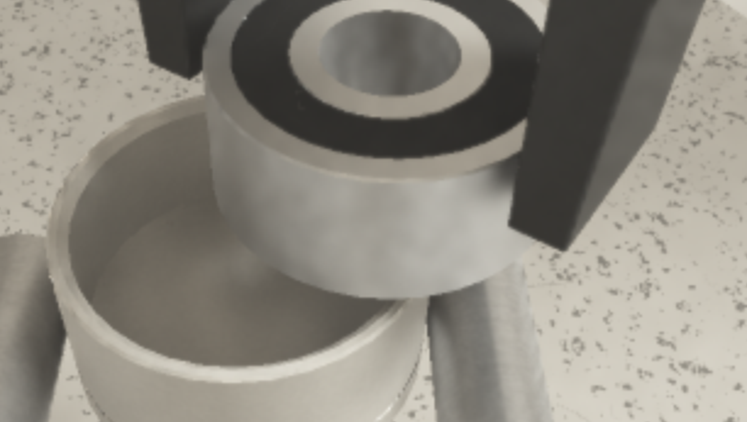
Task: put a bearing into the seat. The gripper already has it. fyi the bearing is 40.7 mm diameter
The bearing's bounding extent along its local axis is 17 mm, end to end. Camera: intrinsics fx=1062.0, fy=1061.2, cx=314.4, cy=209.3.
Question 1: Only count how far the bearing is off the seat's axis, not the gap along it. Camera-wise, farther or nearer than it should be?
Farther
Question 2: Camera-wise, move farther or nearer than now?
Nearer
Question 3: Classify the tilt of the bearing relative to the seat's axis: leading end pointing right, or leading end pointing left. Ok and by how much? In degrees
0.2° right
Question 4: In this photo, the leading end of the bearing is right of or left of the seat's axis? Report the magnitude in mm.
17 mm right
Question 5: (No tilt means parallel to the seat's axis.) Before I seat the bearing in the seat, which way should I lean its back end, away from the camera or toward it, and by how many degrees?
Toward the camera, by 2.2 degrees.
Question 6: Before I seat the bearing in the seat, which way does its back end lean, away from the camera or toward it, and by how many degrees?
Away from the camera, by 2.2 degrees.
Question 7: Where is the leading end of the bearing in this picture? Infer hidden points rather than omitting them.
[383, 168]
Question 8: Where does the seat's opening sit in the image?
[241, 216]
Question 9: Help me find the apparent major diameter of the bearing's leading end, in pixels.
341
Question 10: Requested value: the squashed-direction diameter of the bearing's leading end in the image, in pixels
233
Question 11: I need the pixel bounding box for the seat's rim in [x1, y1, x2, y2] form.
[66, 101, 415, 359]
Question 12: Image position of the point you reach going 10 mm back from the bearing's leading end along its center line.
[386, 103]
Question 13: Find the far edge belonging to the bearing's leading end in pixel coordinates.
[375, 64]
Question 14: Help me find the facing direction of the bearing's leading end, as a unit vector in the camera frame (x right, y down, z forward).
[0.00, 0.70, 0.71]
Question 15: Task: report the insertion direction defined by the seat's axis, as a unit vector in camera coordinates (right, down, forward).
[0.00, 0.68, 0.74]
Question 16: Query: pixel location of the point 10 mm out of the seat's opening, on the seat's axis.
[237, 156]
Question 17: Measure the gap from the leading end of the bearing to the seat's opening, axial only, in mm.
3
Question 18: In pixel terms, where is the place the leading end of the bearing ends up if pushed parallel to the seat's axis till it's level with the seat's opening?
[382, 185]
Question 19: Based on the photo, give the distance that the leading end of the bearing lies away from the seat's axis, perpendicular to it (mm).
18
